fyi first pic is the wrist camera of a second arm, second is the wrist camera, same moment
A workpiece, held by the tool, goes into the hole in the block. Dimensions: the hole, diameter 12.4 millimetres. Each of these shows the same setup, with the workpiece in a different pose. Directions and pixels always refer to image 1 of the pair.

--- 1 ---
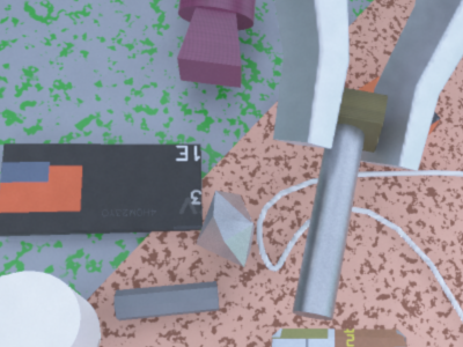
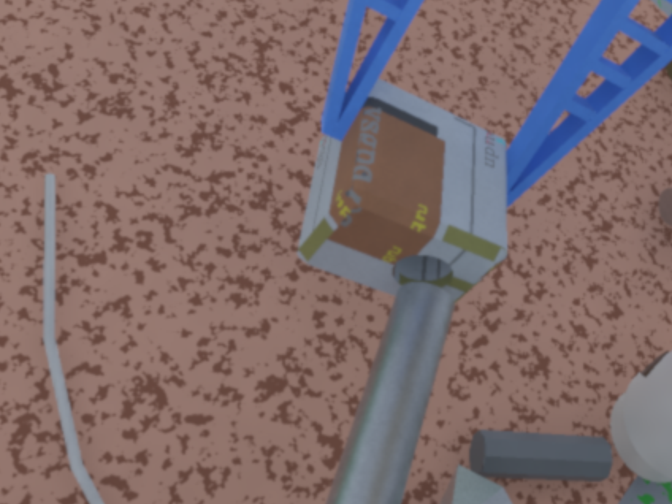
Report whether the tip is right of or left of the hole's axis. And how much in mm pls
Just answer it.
Left, 2.5 mm
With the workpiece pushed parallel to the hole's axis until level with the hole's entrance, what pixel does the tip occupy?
(312, 329)

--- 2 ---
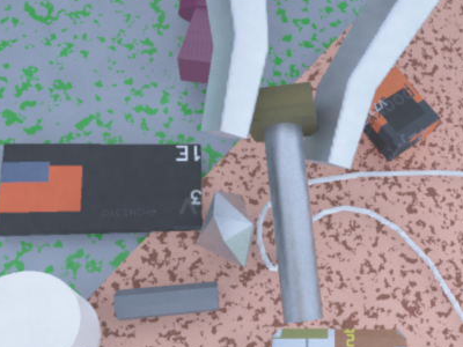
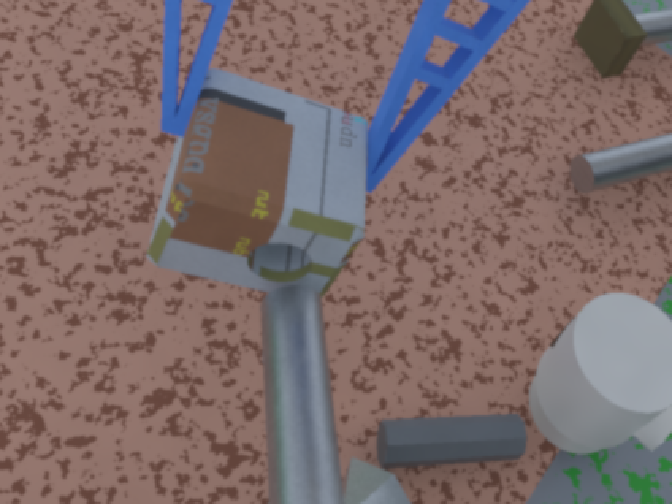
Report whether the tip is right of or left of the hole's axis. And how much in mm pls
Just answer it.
Left, 5.1 mm
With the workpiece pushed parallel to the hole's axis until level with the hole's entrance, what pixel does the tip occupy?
(303, 330)

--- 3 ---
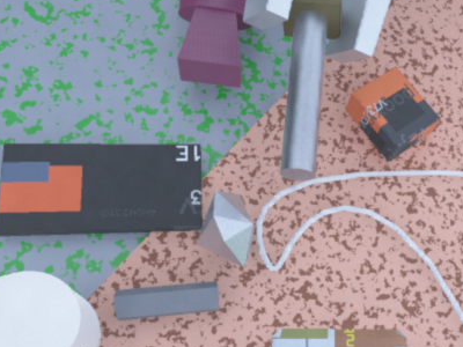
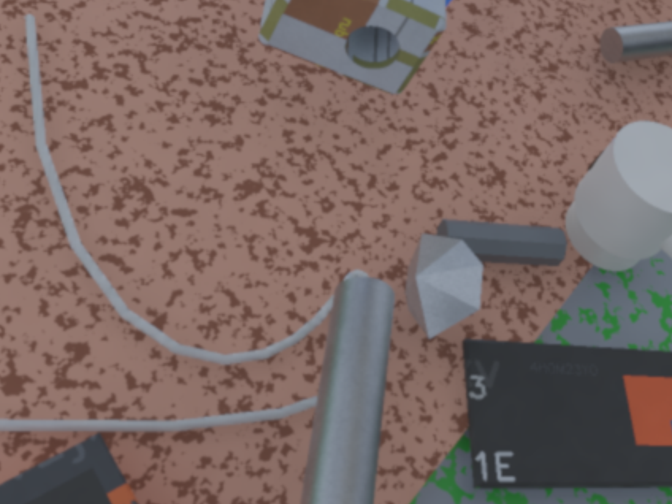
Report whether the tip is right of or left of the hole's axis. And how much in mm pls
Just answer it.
Left, 7.9 mm
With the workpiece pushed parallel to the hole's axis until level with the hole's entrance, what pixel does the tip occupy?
(294, 331)
